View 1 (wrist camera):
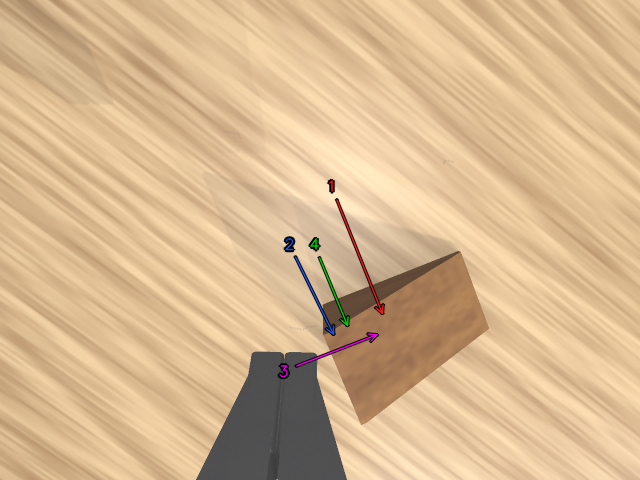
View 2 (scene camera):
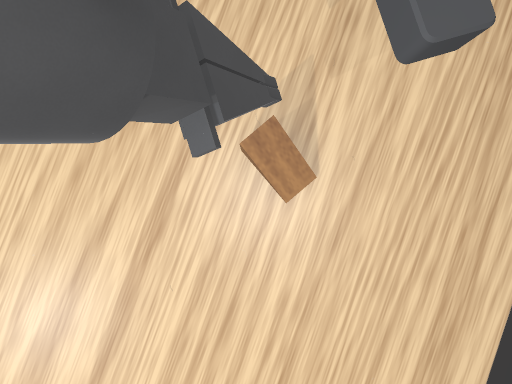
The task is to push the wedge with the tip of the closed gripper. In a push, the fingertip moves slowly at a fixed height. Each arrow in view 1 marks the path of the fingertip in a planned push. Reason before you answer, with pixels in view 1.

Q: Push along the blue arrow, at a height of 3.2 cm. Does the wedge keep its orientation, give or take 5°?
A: Center of mass: [390, 333]
Path: [295, 256] to [333, 334]
Looking along the push, its line passes 1.9 cm right of the center of mass.
Pushing on the right turns it counterclockwise.
Answer: No.
